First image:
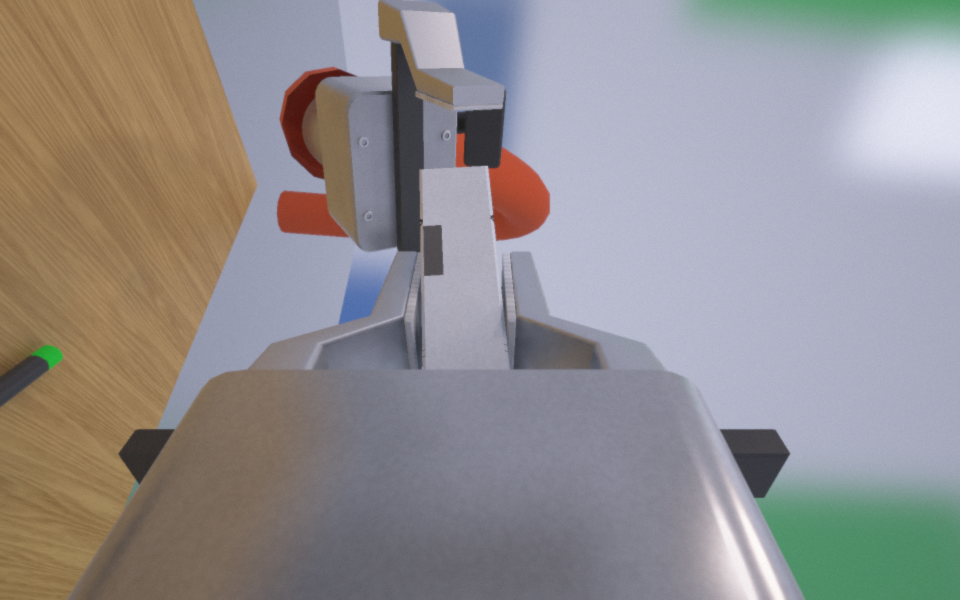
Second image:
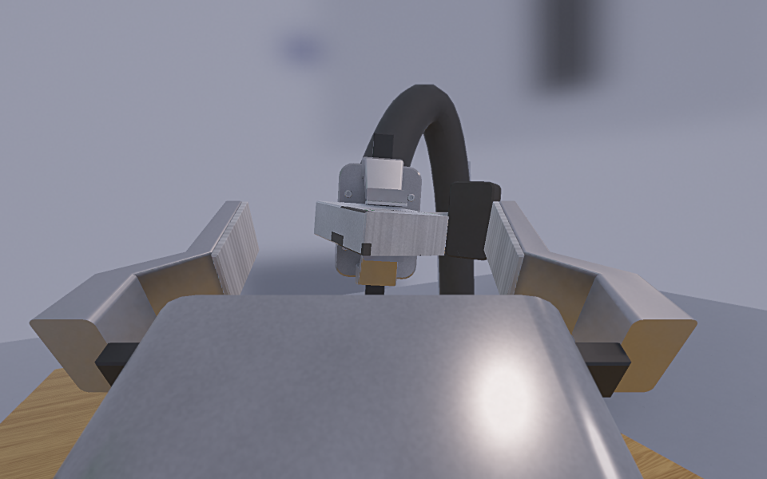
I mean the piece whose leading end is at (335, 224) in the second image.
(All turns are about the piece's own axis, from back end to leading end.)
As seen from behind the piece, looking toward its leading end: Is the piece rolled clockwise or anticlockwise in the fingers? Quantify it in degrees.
Anticlockwise, 4 degrees

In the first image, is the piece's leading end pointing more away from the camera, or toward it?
Away
